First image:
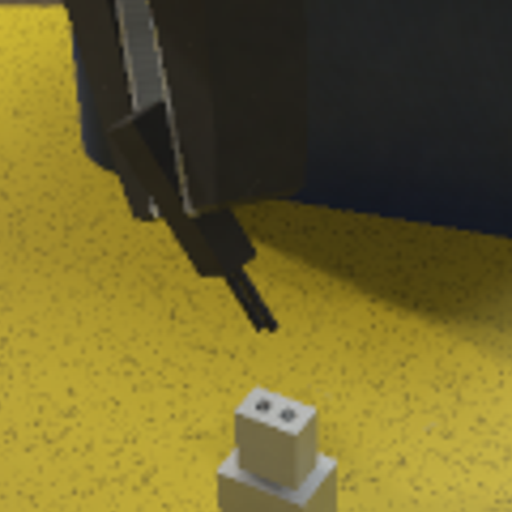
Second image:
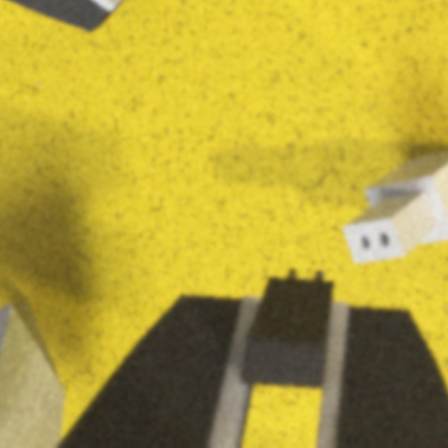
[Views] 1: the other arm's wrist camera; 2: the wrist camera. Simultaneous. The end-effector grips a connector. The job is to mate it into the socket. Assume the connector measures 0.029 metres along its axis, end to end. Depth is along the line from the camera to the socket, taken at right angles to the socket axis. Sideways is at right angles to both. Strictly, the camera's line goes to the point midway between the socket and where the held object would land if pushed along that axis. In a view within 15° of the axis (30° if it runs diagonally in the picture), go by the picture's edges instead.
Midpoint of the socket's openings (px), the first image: (275, 410)
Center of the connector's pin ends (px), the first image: (268, 329)
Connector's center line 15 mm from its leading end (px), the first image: (200, 220)
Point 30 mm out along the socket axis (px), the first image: (271, 204)
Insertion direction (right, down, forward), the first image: [-0.03, 0.75, 0.66]
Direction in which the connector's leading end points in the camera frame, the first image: [0.48, 0.79, 0.37]
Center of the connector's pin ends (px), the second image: (306, 274)
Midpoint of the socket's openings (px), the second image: (372, 241)
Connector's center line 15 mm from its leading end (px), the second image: (295, 315)
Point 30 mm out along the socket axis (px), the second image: (231, 352)
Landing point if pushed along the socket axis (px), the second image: (366, 228)
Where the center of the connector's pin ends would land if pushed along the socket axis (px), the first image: (270, 420)

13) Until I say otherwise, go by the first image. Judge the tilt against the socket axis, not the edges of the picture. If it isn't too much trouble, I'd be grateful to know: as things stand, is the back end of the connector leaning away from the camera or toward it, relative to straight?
Away

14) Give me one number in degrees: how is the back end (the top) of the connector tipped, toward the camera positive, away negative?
-19.5°

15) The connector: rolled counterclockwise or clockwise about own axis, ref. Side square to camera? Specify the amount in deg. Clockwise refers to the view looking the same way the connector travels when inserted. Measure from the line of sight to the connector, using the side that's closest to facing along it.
Hard to tell from this view: somewhere between 5.0 degrees counterclockwise and 44.0 degrees counterclockwise. I'd look again from closer, or from another side.

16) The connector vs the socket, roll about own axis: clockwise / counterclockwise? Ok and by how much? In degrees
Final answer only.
23.5 degrees clockwise

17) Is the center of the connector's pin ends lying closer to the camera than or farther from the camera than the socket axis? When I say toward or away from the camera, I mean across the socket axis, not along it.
Closer

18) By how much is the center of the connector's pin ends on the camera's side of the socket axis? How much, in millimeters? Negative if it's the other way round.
+1.8

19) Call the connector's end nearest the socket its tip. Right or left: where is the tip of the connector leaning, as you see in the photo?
right

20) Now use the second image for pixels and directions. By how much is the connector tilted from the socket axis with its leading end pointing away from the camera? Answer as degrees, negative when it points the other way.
+33.0

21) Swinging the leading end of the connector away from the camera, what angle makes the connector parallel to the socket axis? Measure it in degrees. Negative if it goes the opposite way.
-33.0
